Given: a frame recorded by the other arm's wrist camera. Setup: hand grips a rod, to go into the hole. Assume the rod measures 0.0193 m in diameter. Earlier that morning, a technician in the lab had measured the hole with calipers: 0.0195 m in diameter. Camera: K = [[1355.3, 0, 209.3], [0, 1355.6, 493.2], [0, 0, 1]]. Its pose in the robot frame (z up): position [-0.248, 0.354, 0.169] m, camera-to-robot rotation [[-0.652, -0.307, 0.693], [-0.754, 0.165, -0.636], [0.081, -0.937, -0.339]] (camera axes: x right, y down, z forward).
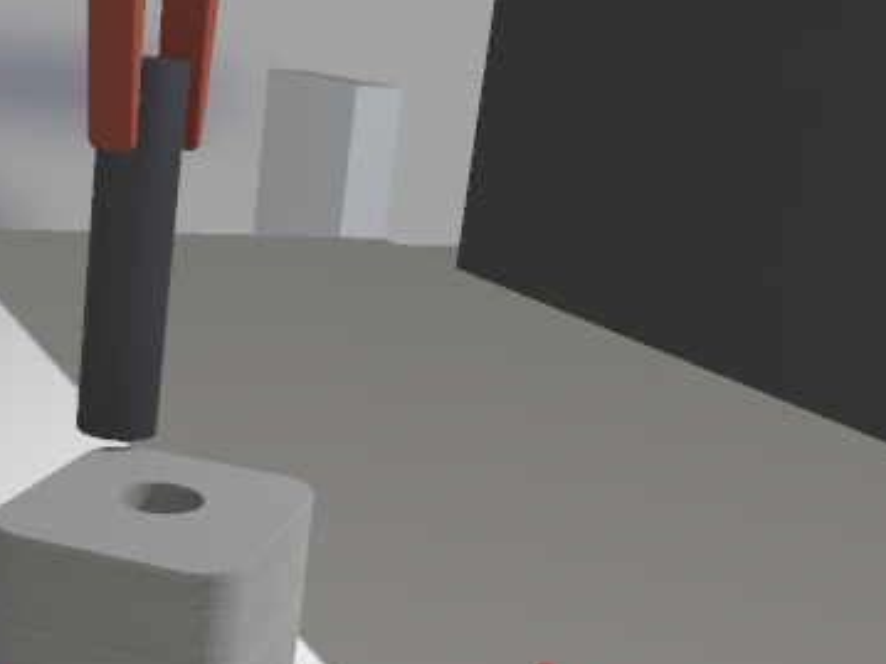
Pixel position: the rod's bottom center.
[116, 428]

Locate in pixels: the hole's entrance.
[159, 497]

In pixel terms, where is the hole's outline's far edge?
[159, 482]

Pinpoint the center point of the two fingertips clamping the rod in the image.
[144, 149]

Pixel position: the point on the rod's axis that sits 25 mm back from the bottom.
[124, 326]

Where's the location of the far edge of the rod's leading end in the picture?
[117, 417]

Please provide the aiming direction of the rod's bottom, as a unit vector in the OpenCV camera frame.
[-0.10, 0.94, 0.34]

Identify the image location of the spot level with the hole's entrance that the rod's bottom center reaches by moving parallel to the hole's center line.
[115, 439]

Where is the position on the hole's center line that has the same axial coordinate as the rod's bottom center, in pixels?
[160, 486]

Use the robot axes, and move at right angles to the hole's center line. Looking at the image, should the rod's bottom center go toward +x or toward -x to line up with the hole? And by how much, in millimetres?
-x, 37 mm

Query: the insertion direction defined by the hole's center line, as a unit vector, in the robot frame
[0.00, 0.00, -1.00]

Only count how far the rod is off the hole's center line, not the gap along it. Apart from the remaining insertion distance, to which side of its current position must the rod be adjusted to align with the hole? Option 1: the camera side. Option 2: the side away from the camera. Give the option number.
1

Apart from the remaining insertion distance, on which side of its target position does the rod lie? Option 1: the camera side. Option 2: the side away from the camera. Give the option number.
2

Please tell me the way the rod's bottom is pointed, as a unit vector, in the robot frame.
[0.01, 0.01, -1.00]

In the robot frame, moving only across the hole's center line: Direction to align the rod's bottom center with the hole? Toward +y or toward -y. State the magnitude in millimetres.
+y, 16 mm

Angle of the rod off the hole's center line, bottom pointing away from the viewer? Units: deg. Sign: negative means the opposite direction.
0
